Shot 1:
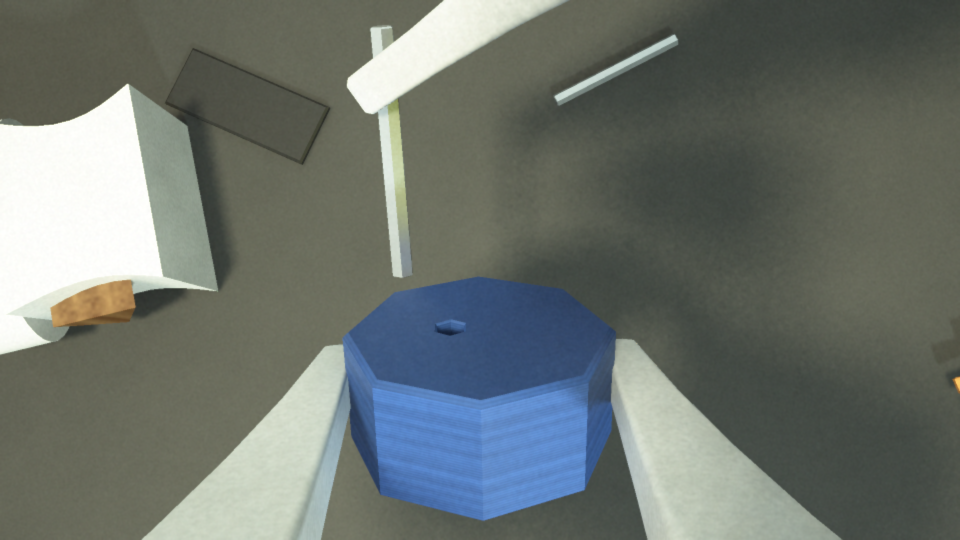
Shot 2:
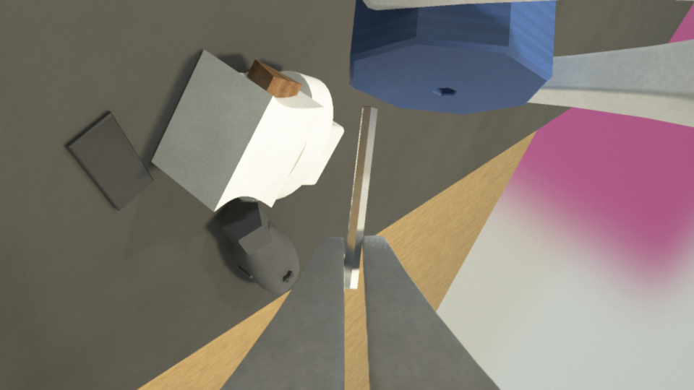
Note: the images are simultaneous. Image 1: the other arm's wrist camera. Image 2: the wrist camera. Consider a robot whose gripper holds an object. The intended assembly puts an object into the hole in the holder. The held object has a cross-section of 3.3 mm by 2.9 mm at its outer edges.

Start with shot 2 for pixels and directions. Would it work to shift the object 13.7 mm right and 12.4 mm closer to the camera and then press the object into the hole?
Not yet. Swing the object's back end 2° closer to the camera, pivoting on its tip. Then make that move, and push it straight in.
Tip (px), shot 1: (403,274)
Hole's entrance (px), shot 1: (450,327)
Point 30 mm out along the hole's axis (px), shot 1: (442,98)
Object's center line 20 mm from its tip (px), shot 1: (391,142)
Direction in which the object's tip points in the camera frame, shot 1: [0.04, 0.93, 0.36]
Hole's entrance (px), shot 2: (444,91)
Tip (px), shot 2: (370,108)
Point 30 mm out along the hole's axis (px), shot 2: (431,260)
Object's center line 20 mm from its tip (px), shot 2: (358,206)
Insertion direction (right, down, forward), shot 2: [0.10, -0.98, 0.17]
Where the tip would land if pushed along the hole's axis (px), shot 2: (370,107)
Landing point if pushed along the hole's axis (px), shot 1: (403,276)
